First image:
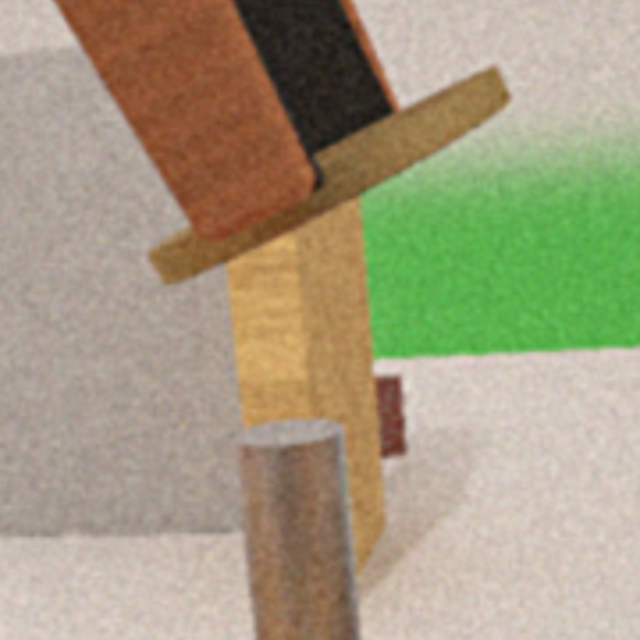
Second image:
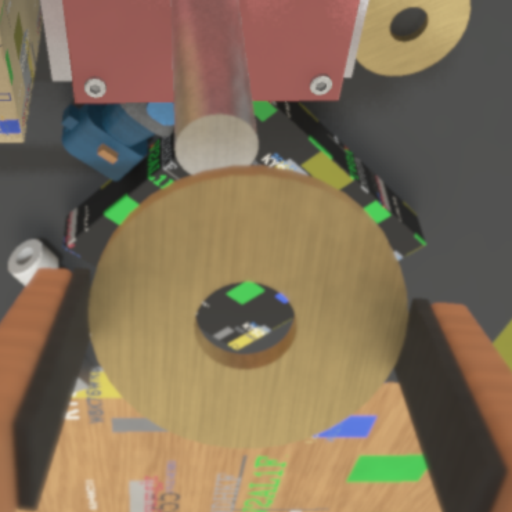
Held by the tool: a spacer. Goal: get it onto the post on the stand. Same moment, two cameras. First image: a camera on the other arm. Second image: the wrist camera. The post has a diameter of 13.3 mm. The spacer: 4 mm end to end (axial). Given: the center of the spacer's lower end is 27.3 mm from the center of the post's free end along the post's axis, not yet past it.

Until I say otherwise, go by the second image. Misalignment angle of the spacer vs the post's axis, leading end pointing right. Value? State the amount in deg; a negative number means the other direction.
2
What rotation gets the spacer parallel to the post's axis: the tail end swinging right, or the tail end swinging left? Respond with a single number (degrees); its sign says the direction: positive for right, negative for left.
2
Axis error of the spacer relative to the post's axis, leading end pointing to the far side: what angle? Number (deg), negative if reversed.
23
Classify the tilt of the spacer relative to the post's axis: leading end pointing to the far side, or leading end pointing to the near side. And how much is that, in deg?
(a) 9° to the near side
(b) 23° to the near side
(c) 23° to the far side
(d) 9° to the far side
c
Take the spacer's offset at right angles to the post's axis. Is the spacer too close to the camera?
No.
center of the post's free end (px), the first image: [287, 432]
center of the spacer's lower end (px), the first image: [335, 192]
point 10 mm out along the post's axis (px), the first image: [279, 349]
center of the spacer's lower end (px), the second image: [244, 312]
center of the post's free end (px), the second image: [216, 148]
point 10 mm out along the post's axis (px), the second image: [220, 191]
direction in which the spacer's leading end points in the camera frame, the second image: [0.07, -0.52, 0.85]
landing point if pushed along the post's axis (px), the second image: [232, 184]
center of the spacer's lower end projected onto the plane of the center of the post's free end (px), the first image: [355, 423]
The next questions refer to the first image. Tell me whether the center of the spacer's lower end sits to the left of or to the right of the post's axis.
right
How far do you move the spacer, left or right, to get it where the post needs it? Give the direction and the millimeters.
8 mm left
